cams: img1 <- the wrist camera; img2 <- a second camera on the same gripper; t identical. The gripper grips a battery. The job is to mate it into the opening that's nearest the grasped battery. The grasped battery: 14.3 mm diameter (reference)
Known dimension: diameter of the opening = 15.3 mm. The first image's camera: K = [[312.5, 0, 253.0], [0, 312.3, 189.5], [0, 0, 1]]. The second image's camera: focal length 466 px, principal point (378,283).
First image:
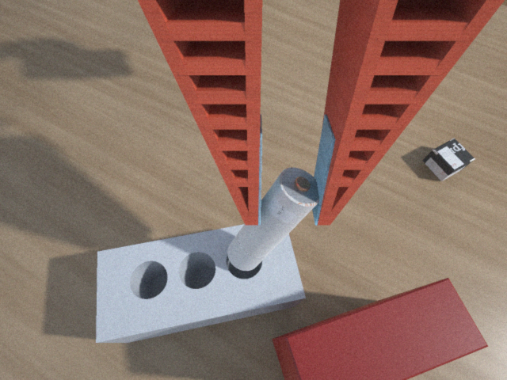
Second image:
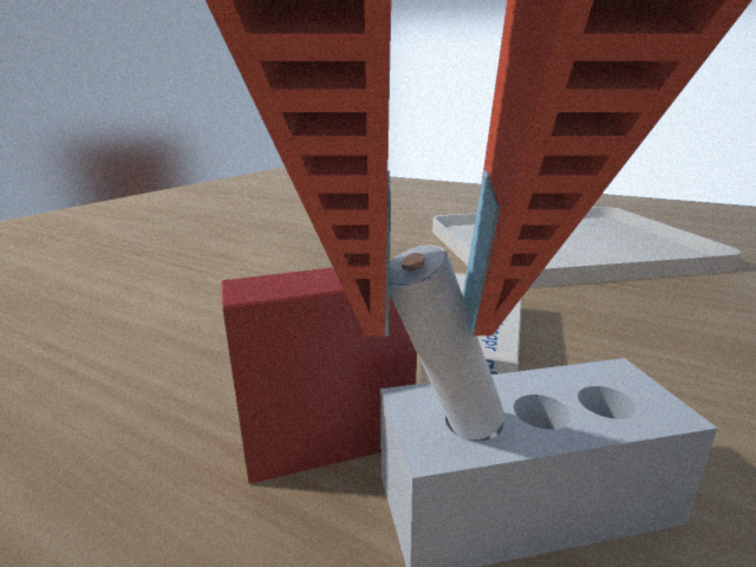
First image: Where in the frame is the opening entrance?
(244,260)
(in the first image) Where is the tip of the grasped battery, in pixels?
(243,254)
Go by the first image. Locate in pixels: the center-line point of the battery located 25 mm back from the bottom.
(267,225)
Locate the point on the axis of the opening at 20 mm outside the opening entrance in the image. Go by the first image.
(243,247)
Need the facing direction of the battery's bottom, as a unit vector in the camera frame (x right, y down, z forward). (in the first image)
[-0.37, 0.57, 0.74]
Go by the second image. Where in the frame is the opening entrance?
(473,421)
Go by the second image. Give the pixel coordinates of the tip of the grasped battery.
(477,416)
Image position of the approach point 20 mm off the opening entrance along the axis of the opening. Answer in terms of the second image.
(479,355)
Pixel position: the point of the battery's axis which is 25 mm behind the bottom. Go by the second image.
(449,349)
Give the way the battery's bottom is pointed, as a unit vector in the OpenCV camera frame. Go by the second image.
[0.37, 0.78, 0.51]
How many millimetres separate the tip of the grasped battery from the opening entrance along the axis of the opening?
2.7 mm
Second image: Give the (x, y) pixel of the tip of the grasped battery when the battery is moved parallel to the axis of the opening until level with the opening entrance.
(476,425)
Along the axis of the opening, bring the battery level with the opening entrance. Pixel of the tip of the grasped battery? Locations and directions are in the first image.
(243,256)
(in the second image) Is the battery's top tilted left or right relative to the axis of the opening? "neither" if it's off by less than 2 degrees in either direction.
left
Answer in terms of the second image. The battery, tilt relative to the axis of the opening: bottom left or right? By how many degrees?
right, 18 degrees
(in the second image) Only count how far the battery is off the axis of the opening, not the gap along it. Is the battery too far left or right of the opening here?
right
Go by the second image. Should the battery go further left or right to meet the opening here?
left
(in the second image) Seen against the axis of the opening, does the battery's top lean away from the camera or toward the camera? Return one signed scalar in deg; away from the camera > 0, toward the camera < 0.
-16
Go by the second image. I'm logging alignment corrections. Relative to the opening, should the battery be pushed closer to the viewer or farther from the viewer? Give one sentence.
It should be pushed farther from the viewer.
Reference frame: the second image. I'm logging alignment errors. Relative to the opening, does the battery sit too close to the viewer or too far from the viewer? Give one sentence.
It sits too close to the viewer.
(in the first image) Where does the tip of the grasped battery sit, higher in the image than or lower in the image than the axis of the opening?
higher
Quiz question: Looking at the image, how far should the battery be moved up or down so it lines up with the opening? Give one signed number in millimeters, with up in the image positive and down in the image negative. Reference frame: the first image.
-1.8 mm
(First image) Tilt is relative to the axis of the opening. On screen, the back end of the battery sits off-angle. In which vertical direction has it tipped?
Up
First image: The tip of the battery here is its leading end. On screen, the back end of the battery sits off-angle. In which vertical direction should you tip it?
Down
